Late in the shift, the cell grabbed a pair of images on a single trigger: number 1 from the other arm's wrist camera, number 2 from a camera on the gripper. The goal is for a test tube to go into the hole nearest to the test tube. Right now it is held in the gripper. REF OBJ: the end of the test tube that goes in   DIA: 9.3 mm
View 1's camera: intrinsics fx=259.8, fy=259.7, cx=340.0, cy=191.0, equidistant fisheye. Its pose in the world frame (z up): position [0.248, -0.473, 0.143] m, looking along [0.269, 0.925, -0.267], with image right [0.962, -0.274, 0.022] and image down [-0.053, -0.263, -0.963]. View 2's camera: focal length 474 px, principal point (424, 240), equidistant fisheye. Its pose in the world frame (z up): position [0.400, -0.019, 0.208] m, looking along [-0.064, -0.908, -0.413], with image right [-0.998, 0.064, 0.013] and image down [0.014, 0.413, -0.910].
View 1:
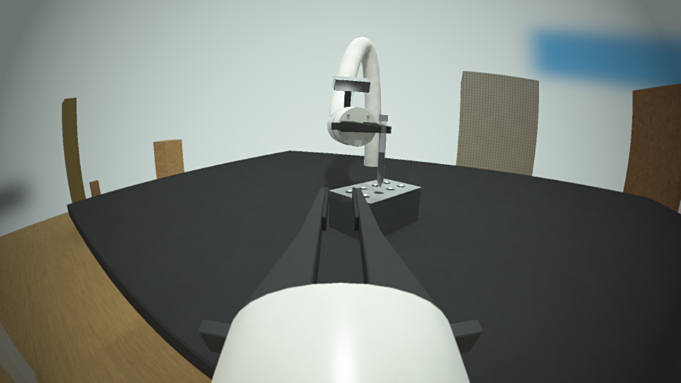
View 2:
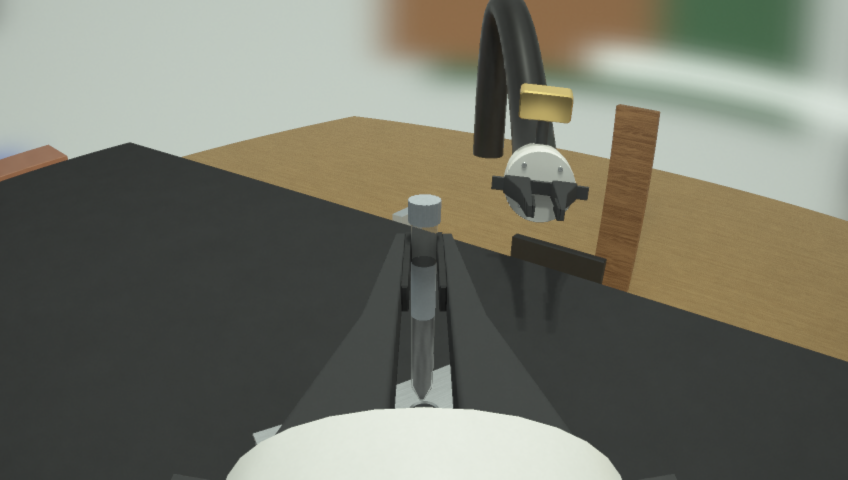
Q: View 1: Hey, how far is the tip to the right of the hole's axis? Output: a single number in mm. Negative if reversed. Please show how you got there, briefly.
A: Tip at (379, 186), hole at (378, 192)
Gap along the axis ≈ 7.6 mm
Pushed straight in, it lands at (379, 192)
Its miss has a component of 1.0 px to the right
Scale that way ≈ 0.76 px/mm
Offset = 1.0 / 0.76 = 1.3 mm
Final answer: 1.3

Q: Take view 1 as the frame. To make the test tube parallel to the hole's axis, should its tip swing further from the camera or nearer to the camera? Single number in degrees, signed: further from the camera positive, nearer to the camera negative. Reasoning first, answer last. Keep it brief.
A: If it were straight, the test tube would be seen about 76° from end-on
It's seen about 76° from end-on
Its back end leans 76 - 76 = 0°
Final answer: 0
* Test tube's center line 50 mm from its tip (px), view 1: (382, 148)
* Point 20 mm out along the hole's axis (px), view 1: (379, 177)
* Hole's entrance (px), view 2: (424, 411)
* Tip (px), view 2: (421, 399)
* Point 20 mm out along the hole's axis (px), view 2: (424, 379)
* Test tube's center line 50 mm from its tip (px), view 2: (423, 305)
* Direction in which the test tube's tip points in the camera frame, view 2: [-0.01, 0.91, 0.41]
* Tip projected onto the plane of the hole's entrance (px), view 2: (421, 411)
